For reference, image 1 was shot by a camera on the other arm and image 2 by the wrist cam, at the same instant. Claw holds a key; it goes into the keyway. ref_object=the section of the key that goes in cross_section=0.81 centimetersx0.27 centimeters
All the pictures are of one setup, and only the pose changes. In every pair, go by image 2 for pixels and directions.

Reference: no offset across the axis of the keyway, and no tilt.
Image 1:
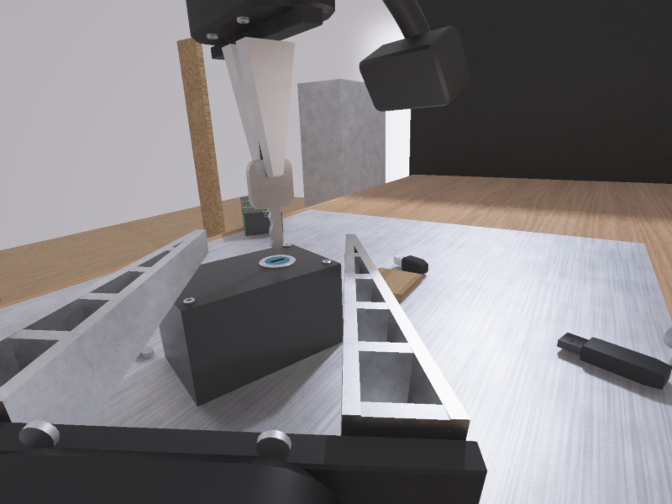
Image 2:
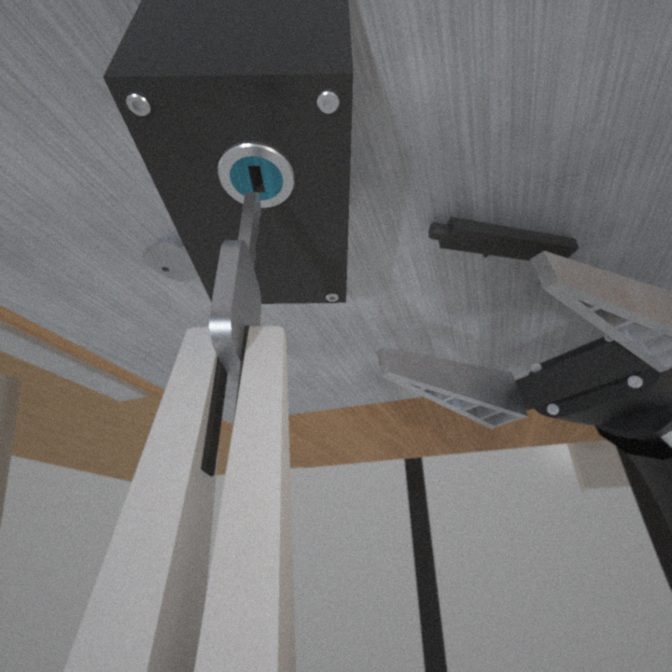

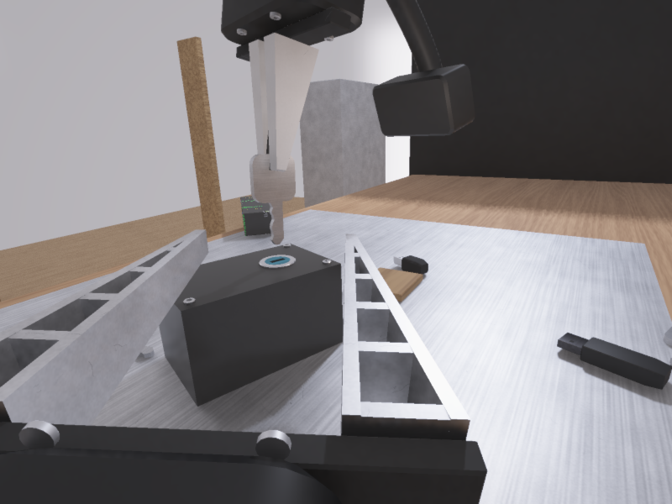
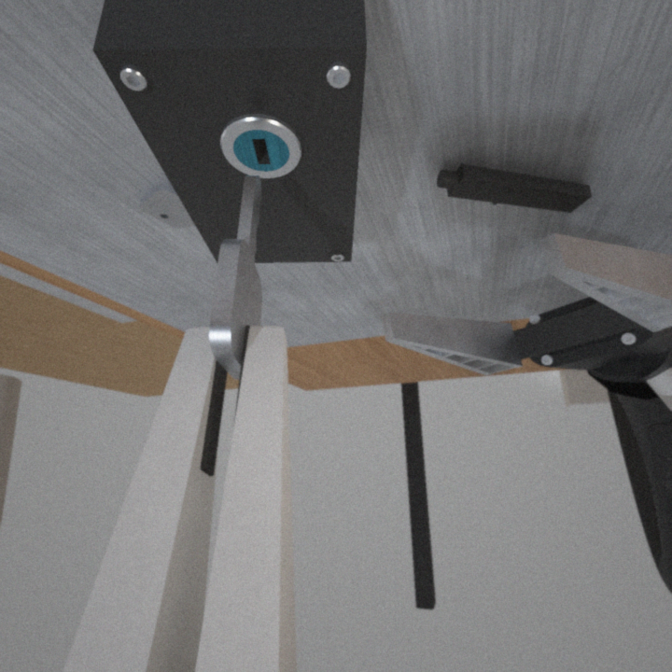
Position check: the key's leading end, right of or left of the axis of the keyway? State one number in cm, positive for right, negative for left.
-0.1
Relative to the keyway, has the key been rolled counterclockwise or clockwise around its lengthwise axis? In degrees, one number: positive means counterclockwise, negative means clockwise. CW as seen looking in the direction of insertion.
0
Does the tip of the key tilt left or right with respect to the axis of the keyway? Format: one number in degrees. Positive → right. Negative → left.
+2
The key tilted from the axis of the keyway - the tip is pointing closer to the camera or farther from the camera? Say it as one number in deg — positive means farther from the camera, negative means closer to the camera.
+3
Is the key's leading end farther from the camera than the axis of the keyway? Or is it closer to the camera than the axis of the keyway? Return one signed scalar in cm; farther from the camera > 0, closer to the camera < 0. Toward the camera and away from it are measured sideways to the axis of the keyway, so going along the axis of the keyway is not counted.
-0.1
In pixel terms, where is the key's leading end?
(254, 178)

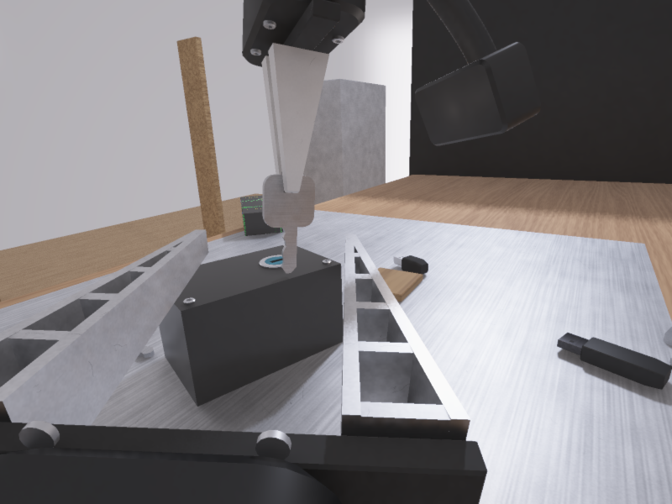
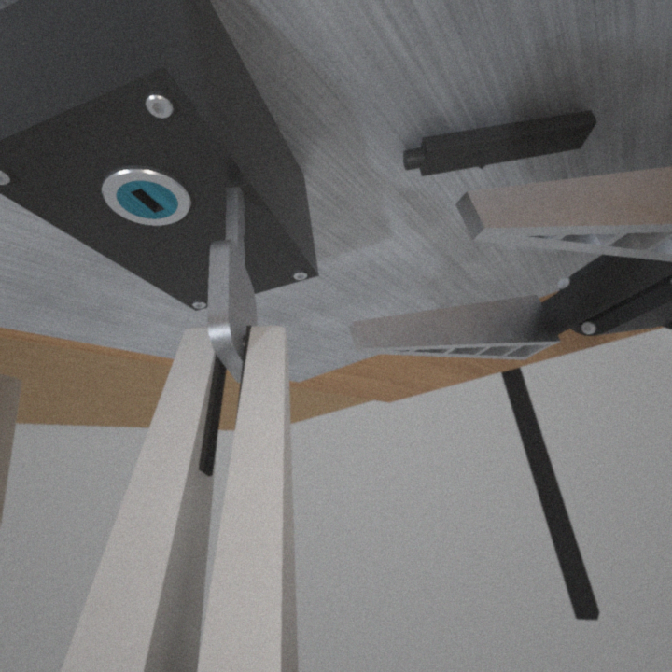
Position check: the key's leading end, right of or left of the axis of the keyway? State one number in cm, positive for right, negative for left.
+2.1
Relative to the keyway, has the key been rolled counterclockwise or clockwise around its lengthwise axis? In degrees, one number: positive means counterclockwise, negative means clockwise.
-15
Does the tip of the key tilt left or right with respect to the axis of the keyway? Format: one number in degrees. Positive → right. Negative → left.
+4
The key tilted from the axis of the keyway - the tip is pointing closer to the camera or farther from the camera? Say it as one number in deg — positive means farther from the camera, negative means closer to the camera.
+5
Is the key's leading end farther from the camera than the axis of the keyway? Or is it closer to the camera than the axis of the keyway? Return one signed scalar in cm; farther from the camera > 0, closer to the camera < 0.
-0.7
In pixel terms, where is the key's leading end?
(236, 191)

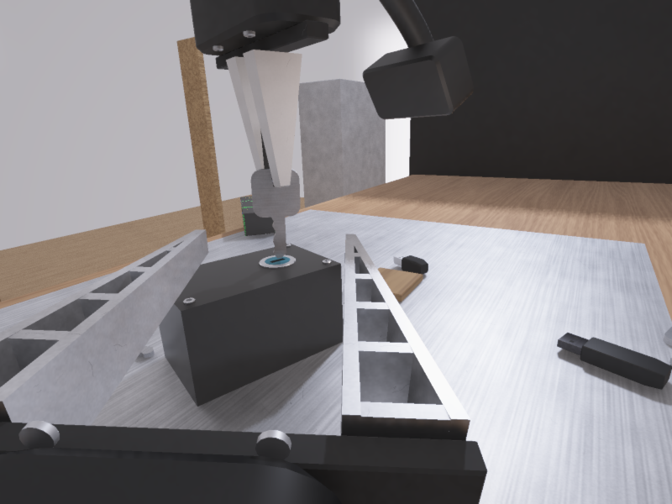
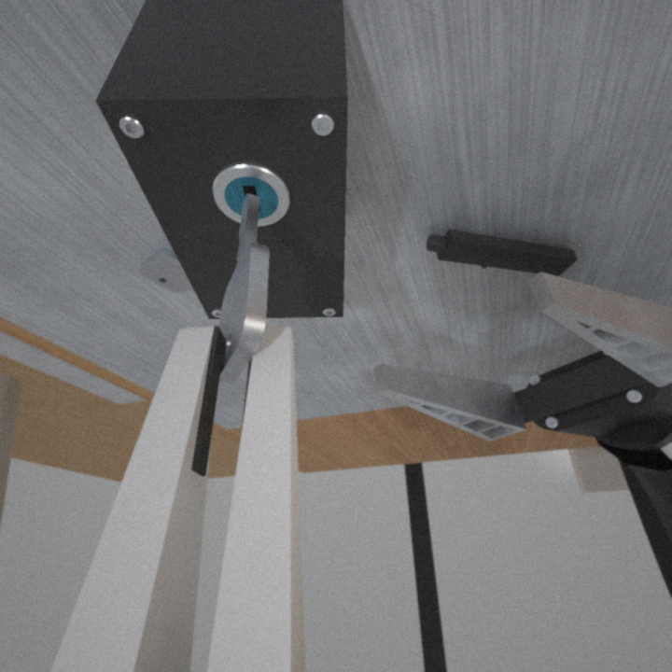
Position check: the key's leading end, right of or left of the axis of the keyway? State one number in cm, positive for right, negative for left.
0.0
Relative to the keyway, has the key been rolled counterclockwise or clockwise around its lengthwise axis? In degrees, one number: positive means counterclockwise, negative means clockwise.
-28
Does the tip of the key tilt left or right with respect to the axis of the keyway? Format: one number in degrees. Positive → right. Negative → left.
-2
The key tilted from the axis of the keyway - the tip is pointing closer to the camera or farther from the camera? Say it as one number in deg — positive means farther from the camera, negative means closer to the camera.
+1
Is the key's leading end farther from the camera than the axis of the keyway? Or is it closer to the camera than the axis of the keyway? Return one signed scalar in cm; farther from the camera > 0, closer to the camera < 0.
-0.1
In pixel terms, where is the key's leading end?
(250, 199)

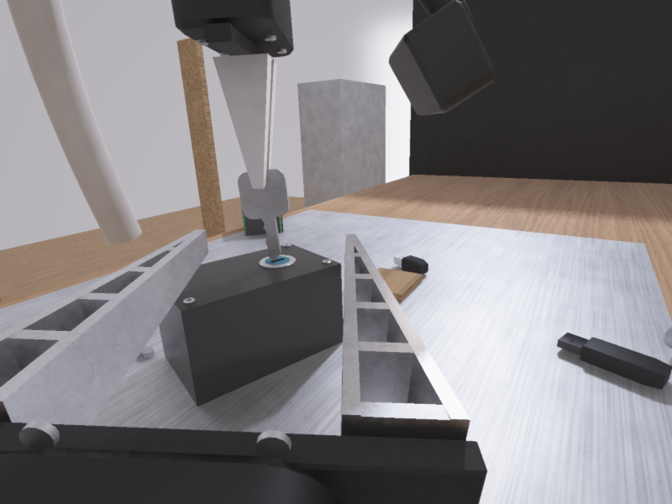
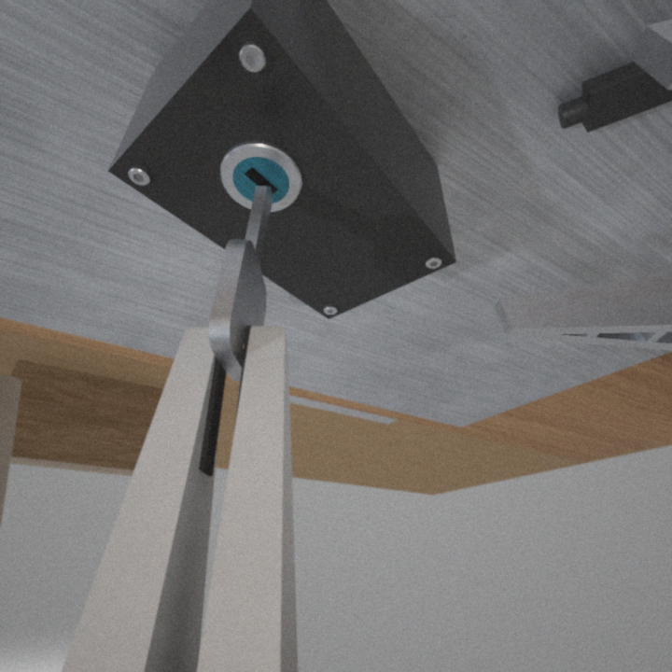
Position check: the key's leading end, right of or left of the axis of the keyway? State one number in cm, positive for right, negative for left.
+0.1
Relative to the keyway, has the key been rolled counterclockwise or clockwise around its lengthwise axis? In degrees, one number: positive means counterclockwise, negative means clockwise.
-39
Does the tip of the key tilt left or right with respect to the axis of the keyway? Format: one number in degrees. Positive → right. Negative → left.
+2
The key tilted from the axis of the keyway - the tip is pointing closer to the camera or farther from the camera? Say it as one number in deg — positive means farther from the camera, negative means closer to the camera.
-5
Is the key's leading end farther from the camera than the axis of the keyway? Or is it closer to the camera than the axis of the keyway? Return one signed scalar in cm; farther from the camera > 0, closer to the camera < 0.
+0.1
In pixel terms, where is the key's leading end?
(266, 189)

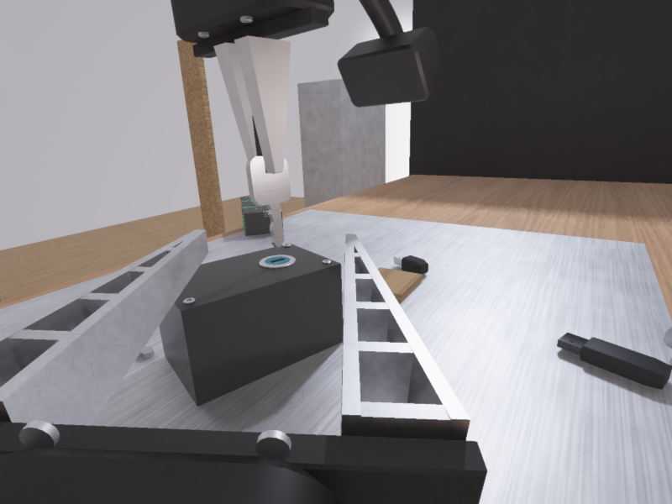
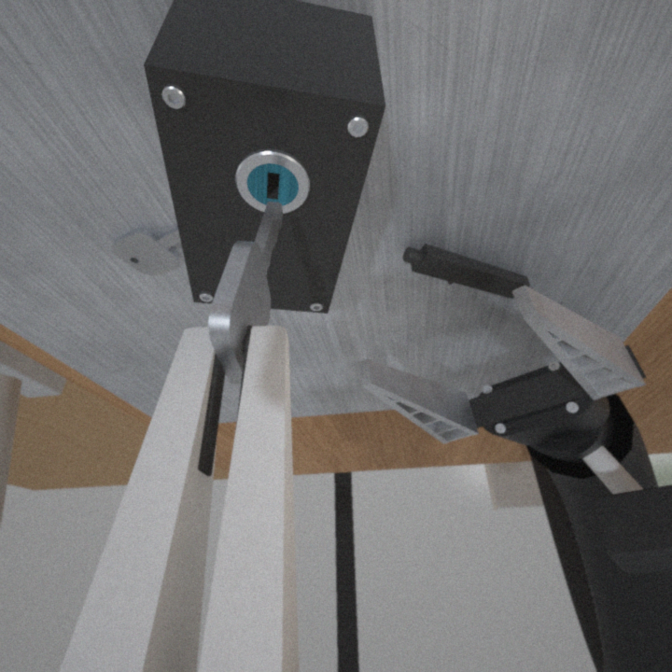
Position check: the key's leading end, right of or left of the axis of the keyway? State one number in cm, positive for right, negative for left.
+0.2
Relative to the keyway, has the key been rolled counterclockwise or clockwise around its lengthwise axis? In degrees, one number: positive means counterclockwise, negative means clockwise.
+10
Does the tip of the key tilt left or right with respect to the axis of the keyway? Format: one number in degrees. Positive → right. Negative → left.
+8
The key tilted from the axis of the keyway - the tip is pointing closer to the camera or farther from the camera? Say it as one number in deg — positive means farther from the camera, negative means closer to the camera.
+2
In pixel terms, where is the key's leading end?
(277, 207)
